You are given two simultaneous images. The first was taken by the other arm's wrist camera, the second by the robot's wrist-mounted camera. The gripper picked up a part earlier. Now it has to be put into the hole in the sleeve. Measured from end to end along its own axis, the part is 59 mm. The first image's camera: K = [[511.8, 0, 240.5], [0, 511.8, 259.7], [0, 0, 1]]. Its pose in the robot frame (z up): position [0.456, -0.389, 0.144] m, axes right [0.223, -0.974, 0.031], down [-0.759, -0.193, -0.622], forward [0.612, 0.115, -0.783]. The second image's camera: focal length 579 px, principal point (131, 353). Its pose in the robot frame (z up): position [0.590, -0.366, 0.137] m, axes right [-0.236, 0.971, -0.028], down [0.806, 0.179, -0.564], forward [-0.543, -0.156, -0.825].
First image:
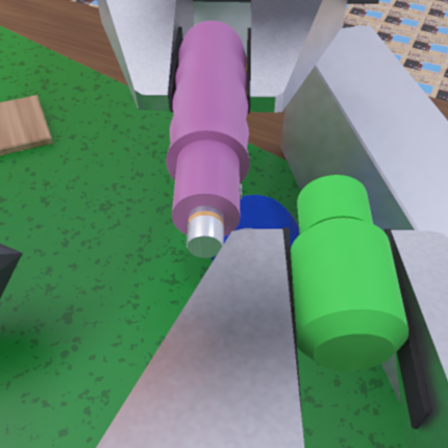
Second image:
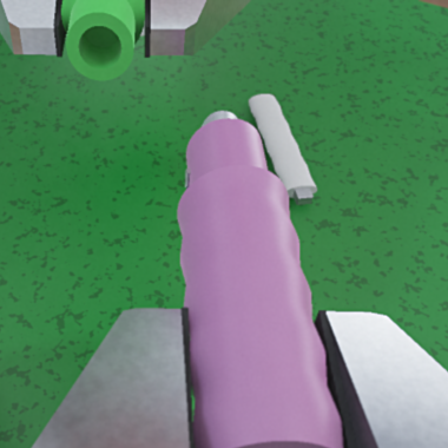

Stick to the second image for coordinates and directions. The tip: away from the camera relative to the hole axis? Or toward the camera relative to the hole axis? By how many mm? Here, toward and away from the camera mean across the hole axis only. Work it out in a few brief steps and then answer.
The second image: tip at (220, 127), hole at (100, 48)
The first image: tip at (204, 247), hole at (331, 200)
Let g be the gap along the axis, d the offset away from the second image's camera, and s the offset to the right in the second image
s ≈ 17.9 mm
In the second image it looks 8.5 mm out along the axis: 0.46 g + 0.87 d - 0.18 s = 8.5
In the first image it looks -4.2 mm out along the axis: 0.73 g - 0.66 d + 0.21 s = -4.2
Solving: g = 0.9 mm, d = 13.0 mm
=> Away, 13.0 mm

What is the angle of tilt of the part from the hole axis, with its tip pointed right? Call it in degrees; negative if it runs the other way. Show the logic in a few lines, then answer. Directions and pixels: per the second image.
Tip at (220, 127)
50 mm back along its center line: (259, 397)
If it were straight, that would be at (251, 396)
The difference has a component of 8.5 px right
At about 9.2 px/mm, that's 8.5 / 9.2 = 0.9 mm
Its tail end leans asin(0.9 / 50) = 1° that way, so its tip points left
=> -1

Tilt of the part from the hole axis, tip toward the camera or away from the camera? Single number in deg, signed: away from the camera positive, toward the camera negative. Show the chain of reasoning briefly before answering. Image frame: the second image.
If it were straight, the part would be seen about 34° from end-on
It's seen about 34° from end-on
Its tail end leans 34 - 34 = 0°
=> 0
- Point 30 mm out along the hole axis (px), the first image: (314, 78)
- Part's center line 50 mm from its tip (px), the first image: (211, 72)
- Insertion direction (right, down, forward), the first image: [-0.01, 0.79, -0.61]
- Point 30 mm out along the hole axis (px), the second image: (86, 182)
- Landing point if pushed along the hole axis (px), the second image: (219, 123)
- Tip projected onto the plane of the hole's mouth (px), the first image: (204, 251)
